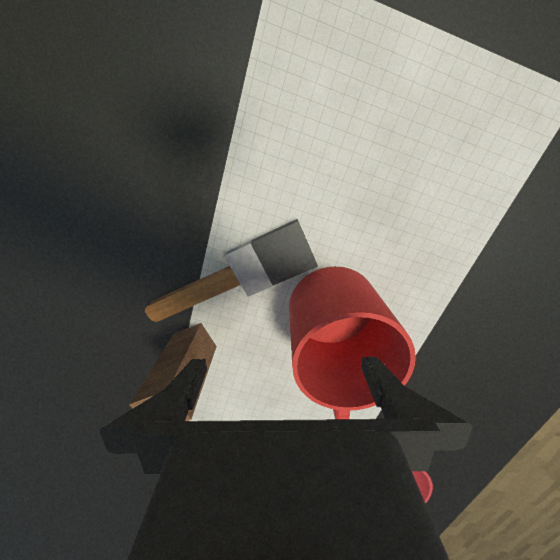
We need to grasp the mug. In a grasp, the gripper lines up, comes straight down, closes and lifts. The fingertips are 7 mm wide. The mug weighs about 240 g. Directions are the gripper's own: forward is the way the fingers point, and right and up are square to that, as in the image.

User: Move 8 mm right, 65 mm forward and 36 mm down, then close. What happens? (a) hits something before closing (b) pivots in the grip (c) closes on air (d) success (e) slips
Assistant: d

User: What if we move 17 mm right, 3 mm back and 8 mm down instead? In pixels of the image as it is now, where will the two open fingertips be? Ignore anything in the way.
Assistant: [240, 380] and [395, 378]

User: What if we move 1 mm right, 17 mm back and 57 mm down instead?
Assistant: [213, 471] and [361, 470]

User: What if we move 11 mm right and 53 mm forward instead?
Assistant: [242, 311] and [356, 310]

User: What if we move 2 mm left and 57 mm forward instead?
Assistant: [224, 309] and [336, 307]

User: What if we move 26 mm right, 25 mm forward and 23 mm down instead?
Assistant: [262, 366] and [388, 364]

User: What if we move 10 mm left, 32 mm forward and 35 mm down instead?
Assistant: [209, 373] and [328, 372]

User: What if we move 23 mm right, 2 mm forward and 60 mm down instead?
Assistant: [257, 440] and [389, 439]
